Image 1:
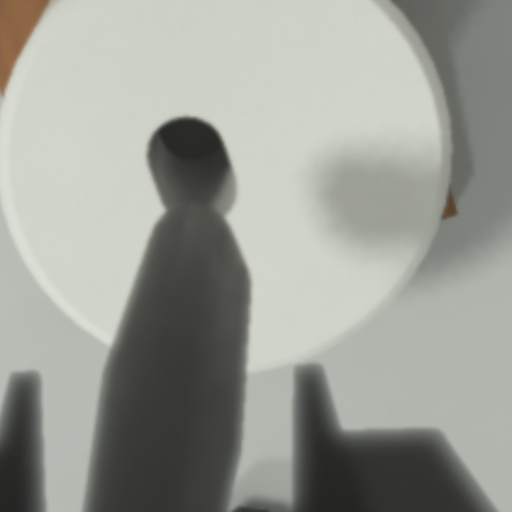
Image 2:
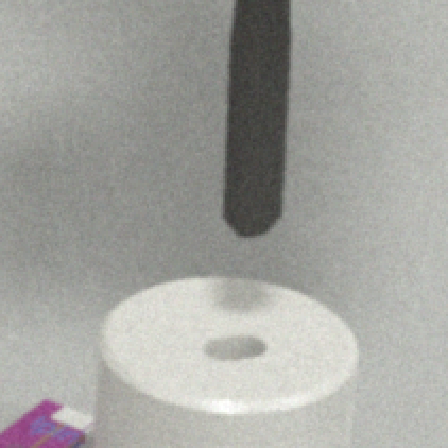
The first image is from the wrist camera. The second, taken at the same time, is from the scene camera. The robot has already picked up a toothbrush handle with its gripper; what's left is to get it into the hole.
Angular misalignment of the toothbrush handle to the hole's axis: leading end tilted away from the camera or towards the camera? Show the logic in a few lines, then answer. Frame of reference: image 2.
Leading end at [251, 230]
50 mm back along its center line: [261, 17]
If it were straight, that would be at [269, 8]
The difference has a component of 8.8 px towards the camera
At about 2.13 px/mm, that's 8.8 / 2.13 = 4.1 mm
Its rear end leans asin(4.1 / 50) = 5° that way, so its leading end points away from the camera
Answer: Away
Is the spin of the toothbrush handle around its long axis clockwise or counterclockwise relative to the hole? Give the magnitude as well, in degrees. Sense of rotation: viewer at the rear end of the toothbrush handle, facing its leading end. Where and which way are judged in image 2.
3° counterclockwise
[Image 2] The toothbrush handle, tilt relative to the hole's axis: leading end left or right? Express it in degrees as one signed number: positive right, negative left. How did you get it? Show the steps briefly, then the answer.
Leading end at [251, 230]
50 mm back along its center line: [261, 17]
If it were straight, that would be at [269, 8]
The difference has a component of 6.8 px left
At about 5.05 px/mm, that's 6.8 / 5.05 = 1.3 mm
Its rear end leans asin(1.3 / 50) = 1° that way, so its leading end points right
Answer: 1
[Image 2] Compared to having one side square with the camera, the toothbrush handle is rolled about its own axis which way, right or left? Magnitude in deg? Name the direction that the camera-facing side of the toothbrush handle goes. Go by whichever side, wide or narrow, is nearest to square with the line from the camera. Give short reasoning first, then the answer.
Across its leading end, its midline runs from [235, 234] to [268, 225]
Square to the camera, that would run from [233, 229] to [270, 230]
So it's rolled about 29° right
Answer: 29° right
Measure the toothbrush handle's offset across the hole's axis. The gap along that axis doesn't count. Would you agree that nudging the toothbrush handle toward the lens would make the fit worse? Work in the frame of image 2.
No
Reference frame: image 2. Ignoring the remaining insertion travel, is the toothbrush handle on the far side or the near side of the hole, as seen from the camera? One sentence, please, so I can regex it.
It is on the far side.
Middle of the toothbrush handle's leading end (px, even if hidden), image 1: [202, 254]
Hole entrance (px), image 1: [192, 172]
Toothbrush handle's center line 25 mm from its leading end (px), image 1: [188, 330]
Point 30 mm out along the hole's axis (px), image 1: [199, 244]
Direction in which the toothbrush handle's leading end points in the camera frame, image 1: [-0.01, -0.22, 0.98]
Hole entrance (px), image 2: [234, 348]
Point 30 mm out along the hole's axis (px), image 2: [244, 222]
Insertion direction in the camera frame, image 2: [-0.06, 0.83, 0.55]
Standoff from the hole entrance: 28.1 mm
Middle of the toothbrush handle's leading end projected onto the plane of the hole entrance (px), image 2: [242, 347]
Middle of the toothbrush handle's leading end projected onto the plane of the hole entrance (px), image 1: [196, 186]
